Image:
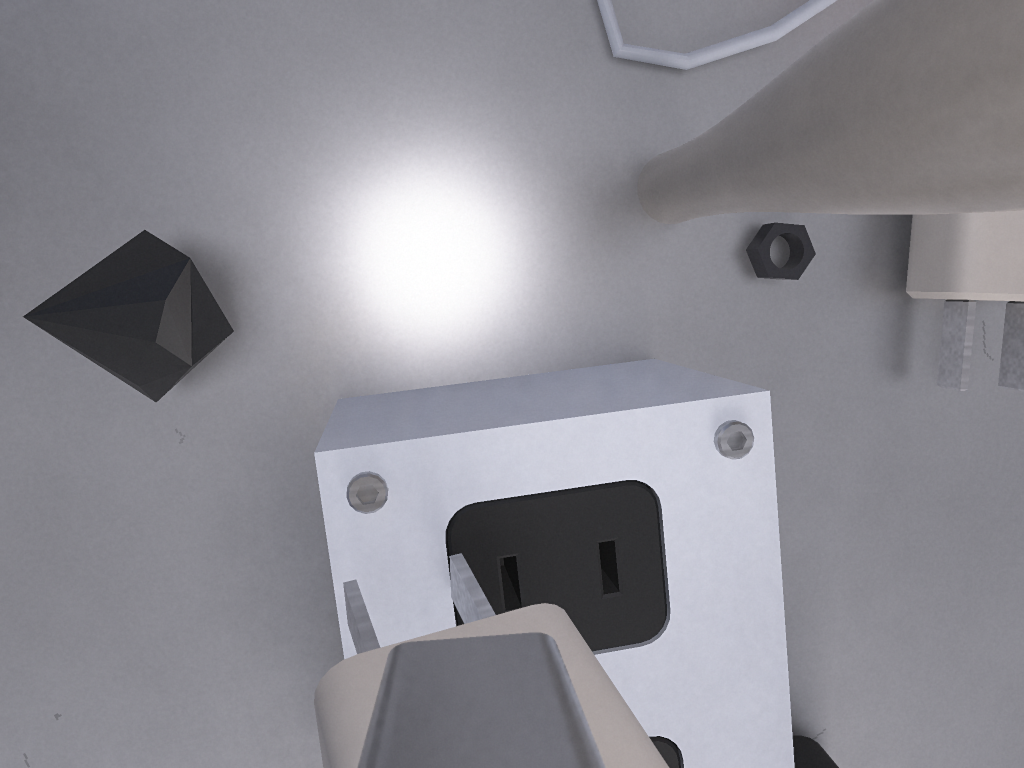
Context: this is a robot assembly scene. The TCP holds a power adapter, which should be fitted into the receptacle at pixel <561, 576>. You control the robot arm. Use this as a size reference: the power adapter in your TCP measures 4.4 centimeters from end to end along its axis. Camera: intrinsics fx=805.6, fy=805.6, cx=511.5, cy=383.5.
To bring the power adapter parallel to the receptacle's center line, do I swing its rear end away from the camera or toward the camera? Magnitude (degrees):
toward, 22°
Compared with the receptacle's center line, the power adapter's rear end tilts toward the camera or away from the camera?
away
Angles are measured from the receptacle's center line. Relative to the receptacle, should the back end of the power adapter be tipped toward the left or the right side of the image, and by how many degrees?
Toward the left side, 8 degrees
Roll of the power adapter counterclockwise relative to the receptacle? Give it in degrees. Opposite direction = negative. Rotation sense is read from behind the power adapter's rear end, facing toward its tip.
-1
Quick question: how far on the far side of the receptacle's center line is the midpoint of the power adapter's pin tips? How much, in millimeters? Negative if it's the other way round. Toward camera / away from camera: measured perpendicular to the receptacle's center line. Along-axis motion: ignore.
-6.4
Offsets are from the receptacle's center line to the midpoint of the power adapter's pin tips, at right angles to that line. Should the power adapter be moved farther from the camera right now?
Yes
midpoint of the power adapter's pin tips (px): (404, 586)
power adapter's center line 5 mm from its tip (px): (416, 614)
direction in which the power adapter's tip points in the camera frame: [-0.38, -0.42, 0.83]
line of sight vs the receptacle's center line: 24°
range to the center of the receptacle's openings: 10.4 cm
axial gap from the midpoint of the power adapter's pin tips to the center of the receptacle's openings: 2.5 mm
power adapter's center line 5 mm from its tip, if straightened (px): (405, 602)
